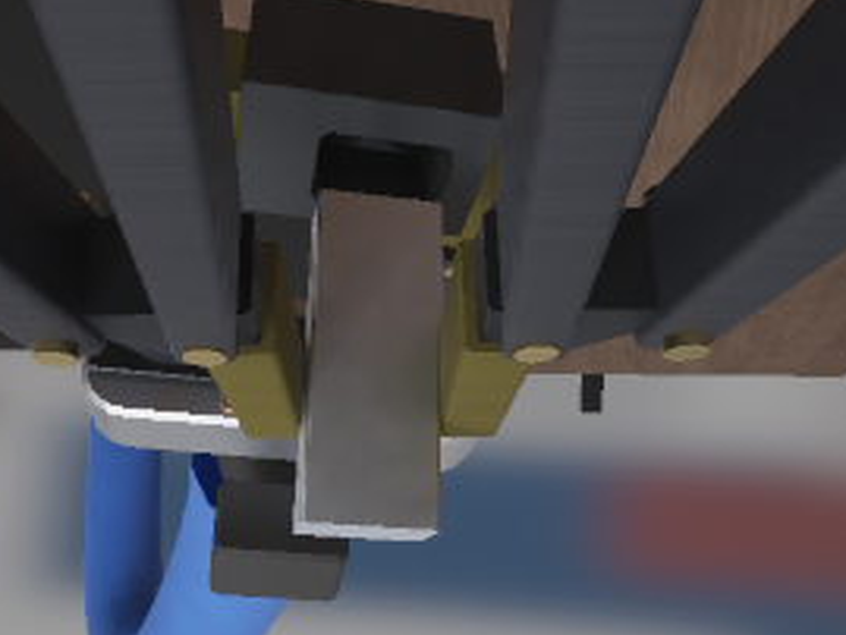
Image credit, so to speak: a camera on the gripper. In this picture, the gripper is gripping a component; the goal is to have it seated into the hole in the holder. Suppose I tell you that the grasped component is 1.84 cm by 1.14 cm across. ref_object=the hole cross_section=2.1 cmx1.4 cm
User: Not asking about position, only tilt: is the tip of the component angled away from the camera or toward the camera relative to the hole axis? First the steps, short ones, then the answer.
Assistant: If it were straight, the component would be seen about 45° from end-on
It's seen about 61° from end-on
Its tail end leans 61 - 45 = 16° away from the camera, so its tip points toward the camera
=> Toward

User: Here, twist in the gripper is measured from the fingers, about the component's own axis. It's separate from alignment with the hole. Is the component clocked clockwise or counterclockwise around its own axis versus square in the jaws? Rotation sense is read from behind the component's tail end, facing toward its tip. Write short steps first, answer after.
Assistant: Across its tip, its midline runs from [315, 208] to [434, 221]
Square in the fingers, that would run from [315, 213] to [436, 216]
So it's rolled about 10° clockwise
=> Clockwise

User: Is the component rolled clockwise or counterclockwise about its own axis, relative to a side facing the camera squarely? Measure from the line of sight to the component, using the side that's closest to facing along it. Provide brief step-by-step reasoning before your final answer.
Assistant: Across its tip, its midline runs from [315, 208] to [434, 221]
Square to the camera, that would run from [315, 213] to [435, 217]
So it's rolled about 9° clockwise
=> Clockwise
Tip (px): [375, 215]
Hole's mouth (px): [381, 175]
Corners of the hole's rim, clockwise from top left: [322, 131], [457, 151], [435, 215], [310, 199]
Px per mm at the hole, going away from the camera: 4.8
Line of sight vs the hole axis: 43 deg
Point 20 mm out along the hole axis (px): [383, 271]
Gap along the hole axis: 8.7 mm
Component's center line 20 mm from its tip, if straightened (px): [377, 318]
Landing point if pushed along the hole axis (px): [375, 175]
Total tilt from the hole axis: 16 deg
